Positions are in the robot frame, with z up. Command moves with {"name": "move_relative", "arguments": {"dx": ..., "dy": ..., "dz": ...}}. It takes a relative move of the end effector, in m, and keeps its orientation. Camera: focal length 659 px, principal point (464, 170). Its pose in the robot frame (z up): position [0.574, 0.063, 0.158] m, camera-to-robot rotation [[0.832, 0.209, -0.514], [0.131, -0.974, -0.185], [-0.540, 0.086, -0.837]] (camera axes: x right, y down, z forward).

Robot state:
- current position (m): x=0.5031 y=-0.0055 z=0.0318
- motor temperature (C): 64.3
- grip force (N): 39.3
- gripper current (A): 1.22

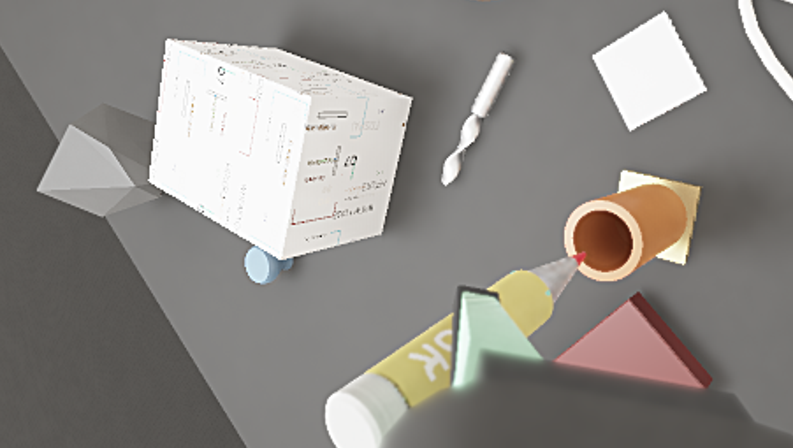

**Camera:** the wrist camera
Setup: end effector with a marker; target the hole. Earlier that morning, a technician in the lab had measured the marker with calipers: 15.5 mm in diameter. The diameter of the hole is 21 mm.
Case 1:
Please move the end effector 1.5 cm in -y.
{"name": "move_relative", "arguments": {"dx": 0.0000, "dy": -0.0150, "dz": 0.0000}}
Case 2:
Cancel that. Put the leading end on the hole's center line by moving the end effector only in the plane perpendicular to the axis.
{"name": "move_relative", "arguments": {"dx": -0.0021, "dy": -0.0001, "dz": 0.0000}}
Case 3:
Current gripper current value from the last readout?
1.22 A
